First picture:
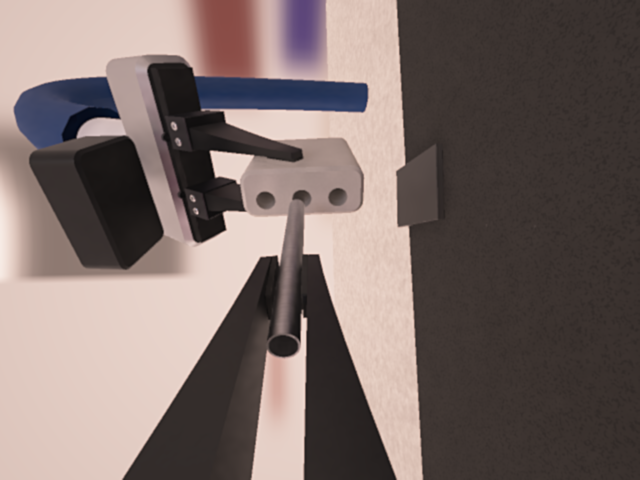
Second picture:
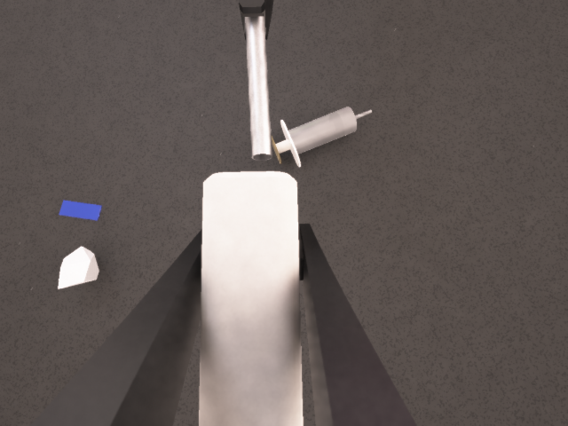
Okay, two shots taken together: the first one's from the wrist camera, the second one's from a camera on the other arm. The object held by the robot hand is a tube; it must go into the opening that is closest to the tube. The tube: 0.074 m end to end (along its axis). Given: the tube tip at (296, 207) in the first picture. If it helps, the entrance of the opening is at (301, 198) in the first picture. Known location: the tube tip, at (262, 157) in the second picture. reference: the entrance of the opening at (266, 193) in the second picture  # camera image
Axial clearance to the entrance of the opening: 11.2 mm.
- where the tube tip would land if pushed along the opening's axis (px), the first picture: (297, 197)

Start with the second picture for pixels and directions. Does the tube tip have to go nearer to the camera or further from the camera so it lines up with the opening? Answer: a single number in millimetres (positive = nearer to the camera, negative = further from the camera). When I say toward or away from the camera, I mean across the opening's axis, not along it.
-1.6

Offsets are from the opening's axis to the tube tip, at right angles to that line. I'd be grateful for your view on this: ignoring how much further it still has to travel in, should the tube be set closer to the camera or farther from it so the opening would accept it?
farther
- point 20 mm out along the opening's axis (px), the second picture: (265, 132)
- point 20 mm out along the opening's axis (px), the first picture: (300, 218)
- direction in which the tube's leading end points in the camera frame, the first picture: [-0.03, -0.45, 0.89]
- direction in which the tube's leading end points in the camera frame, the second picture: [0.06, 0.99, -0.13]
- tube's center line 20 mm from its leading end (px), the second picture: (258, 97)

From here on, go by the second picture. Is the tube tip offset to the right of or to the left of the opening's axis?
left

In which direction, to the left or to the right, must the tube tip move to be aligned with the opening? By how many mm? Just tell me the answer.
1.1 mm right

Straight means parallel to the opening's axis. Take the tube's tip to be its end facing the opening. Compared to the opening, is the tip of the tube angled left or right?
Right.
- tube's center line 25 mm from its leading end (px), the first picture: (294, 233)

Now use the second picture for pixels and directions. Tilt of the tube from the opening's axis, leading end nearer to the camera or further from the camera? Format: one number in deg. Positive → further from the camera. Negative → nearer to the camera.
0
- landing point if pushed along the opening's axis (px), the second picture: (262, 192)
